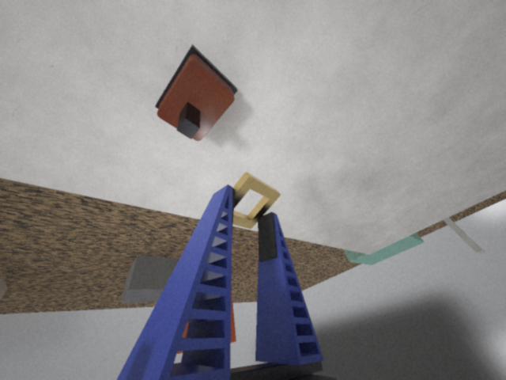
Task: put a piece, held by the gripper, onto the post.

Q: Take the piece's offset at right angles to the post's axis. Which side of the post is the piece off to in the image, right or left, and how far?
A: Right, 41.9 mm
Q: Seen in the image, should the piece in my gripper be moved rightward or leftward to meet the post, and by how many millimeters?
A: Leftward, 41.9 mm
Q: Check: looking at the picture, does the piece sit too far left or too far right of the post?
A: Too far right
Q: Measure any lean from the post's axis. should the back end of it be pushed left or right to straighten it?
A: left
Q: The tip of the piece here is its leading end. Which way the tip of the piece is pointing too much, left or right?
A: It points too much to the left.
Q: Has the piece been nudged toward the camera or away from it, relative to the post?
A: Away from it
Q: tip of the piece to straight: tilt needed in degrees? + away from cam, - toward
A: -9°
